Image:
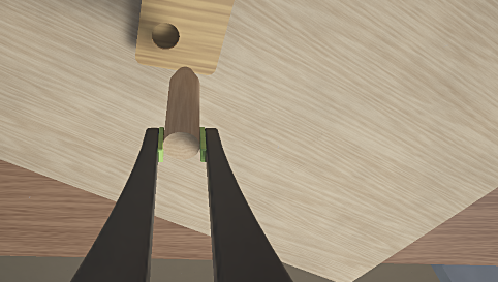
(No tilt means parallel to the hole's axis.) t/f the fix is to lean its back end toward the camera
true
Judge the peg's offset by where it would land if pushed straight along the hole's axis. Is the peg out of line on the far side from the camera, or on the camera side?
On the far side from the camera, 11 mm.
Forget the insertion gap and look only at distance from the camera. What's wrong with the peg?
Too far from the camera.
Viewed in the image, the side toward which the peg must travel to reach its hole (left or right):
Left
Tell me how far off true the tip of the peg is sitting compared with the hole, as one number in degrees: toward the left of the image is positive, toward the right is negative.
-1.7°
